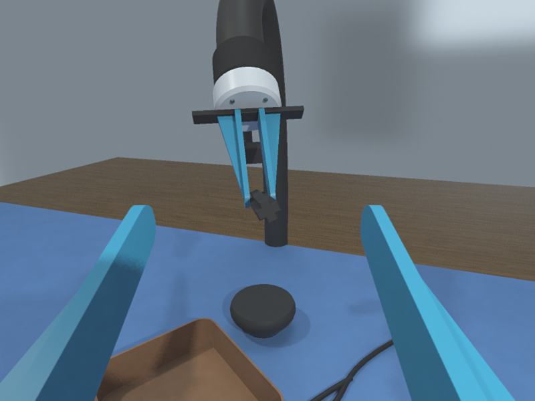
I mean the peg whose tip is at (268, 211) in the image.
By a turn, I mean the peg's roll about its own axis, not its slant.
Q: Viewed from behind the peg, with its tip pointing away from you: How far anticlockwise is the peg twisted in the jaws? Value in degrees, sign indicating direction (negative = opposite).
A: -21
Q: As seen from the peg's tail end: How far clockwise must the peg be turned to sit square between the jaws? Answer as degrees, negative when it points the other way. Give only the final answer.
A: -21
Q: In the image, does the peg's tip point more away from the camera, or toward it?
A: toward
